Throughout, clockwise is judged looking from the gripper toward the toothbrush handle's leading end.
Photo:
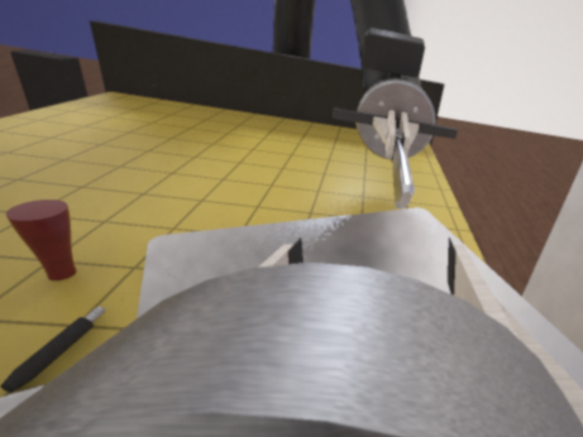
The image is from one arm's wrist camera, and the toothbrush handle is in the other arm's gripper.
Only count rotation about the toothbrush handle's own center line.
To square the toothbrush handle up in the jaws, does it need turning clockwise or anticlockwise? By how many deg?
14° clockwise

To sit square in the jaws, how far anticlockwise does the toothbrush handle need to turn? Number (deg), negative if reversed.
-14
